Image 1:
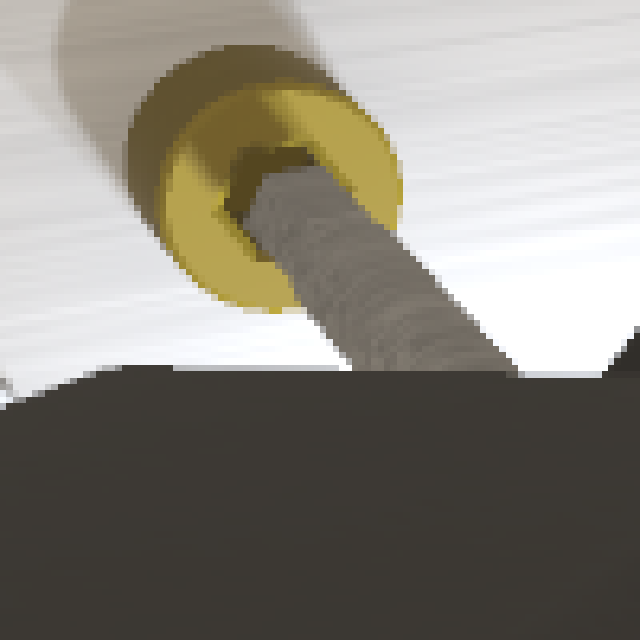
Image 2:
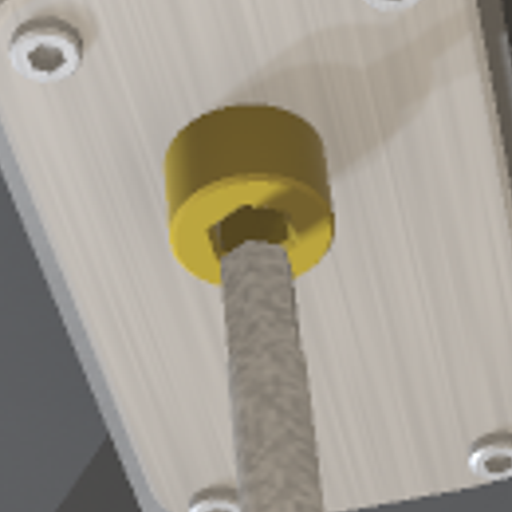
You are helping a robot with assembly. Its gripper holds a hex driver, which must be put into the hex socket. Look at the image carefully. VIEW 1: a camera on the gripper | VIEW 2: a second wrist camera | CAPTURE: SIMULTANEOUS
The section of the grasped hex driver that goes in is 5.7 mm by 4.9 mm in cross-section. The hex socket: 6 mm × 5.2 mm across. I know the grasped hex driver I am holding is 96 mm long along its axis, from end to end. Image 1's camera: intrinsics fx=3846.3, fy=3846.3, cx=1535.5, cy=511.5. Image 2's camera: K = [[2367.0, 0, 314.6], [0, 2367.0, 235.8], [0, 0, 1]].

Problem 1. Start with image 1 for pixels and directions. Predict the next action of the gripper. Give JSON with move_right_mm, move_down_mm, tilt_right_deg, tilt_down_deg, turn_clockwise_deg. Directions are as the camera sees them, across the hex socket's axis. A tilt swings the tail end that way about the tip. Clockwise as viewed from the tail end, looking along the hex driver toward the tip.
{"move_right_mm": -0.1, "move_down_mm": 0.0, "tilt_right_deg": 0, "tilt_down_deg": 0, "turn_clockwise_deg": 0}
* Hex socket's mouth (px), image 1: [283, 200]
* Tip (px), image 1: [298, 213]
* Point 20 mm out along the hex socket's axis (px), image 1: [391, 320]
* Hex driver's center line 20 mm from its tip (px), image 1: [406, 337]
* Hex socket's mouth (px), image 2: [252, 236]
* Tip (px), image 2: [255, 262]
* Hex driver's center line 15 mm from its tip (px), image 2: [272, 418]
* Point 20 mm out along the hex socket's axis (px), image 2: [275, 447]
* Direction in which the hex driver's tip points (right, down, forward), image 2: [-0.09, -0.72, 0.69]
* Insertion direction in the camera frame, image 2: [-0.09, -0.72, 0.68]
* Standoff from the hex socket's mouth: 2.5 mm
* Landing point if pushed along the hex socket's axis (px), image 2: [253, 238]
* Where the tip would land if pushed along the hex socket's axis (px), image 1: [286, 199]
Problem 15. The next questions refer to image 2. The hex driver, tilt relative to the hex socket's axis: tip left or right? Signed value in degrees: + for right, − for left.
0.0
